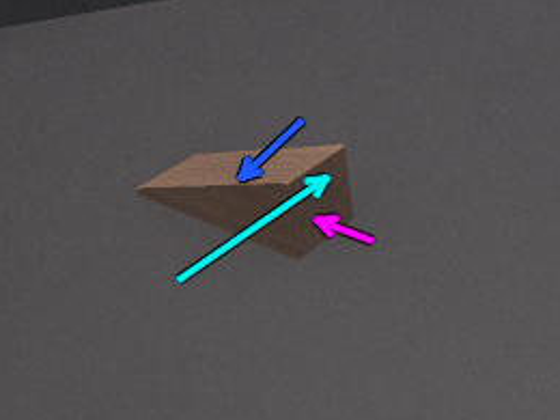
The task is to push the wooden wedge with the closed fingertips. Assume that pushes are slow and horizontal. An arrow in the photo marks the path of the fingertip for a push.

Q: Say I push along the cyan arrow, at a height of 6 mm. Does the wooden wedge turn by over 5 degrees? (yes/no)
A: yes
